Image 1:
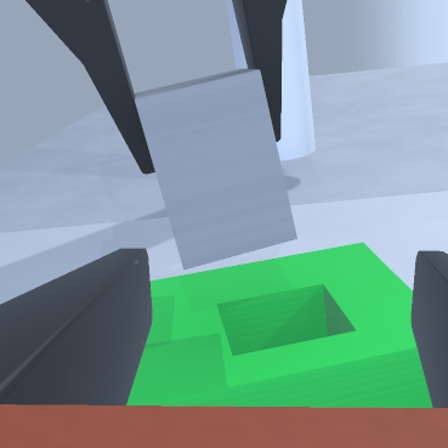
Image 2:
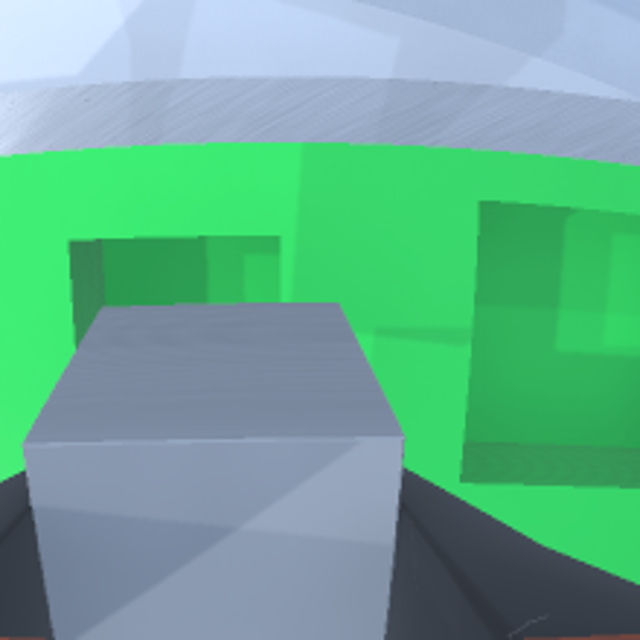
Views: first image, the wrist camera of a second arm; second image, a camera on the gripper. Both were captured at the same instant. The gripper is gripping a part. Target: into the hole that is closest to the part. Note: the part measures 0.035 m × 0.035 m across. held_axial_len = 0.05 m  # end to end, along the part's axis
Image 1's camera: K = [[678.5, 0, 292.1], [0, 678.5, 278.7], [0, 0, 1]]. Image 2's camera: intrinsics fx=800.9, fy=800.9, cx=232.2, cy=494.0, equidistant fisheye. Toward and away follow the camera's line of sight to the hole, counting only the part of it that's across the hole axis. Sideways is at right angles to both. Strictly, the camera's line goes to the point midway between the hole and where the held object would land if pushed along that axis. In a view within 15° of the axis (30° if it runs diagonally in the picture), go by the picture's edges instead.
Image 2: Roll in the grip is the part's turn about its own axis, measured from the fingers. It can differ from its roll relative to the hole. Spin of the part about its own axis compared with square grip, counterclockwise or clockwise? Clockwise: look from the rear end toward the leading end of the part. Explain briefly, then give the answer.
Across its leading end, its midline runs from [110, 415] to [335, 411]
Square in the fingers, that would run from [110, 412] to [335, 414]
So it's rolled about 2° counterclockwise
Answer: counterclockwise
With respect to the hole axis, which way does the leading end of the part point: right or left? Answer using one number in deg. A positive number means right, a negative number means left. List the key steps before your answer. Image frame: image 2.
Leading end at [222, 413]
30 mm back along its center line: [220, 506]
If it were straight, that would be at [196, 489]
The difference has a component of 29.2 px right
At about 8.25 px/mm, that's 29.2 / 8.25 = 3.5 mm
Its rear end leans asin(3.5 / 30) = 7° that way, so its leading end points left
Answer: -7
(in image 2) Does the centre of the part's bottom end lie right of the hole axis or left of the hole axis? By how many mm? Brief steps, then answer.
Leading end at [222, 413], hole at [175, 340]
Gap along the axis ≈ 27.7 mm
Pushed straight in, it lands at [238, 367]
Its miss has a component of 68.7 px right
Scale that way ≈ 5.33 px/mm
Offset = 68.7 / 5.33 = 12.9 mm
Answer: right, 12.9 mm
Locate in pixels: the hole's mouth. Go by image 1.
[282, 316]
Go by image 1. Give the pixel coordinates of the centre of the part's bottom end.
[233, 239]
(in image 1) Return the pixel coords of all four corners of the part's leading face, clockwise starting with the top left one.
[176, 240], [275, 214], [297, 238], [183, 270]
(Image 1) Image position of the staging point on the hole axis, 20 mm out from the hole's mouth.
[275, 261]
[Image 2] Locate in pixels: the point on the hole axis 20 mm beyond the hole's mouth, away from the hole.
[155, 367]
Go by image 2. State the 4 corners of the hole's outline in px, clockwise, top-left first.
[68, 240], [280, 236], [279, 440], [82, 437]
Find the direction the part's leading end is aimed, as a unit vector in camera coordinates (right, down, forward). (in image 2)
[0.00, -0.47, 0.88]
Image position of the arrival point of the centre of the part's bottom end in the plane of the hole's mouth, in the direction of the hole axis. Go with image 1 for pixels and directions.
[244, 316]
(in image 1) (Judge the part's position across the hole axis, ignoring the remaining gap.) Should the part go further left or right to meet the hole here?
right
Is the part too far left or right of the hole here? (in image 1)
left
